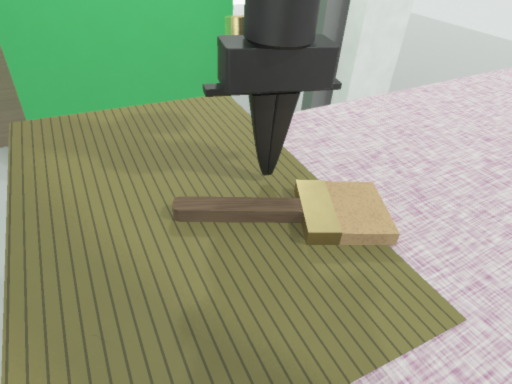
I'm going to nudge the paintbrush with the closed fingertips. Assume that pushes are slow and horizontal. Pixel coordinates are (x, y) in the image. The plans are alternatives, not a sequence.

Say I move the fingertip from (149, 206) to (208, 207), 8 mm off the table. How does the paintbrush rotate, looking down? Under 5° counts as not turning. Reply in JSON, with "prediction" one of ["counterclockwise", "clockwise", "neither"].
{"prediction": "neither"}

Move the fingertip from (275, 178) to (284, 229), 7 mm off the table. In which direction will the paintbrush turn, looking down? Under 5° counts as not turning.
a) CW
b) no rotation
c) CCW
c

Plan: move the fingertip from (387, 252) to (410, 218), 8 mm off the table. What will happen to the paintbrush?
It slides, and turns counterclockwise by about 10° (seen from above).

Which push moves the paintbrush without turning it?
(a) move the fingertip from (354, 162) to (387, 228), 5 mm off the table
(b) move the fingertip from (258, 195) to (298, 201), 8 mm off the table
(b)

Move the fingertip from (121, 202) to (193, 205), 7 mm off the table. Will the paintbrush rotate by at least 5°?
No
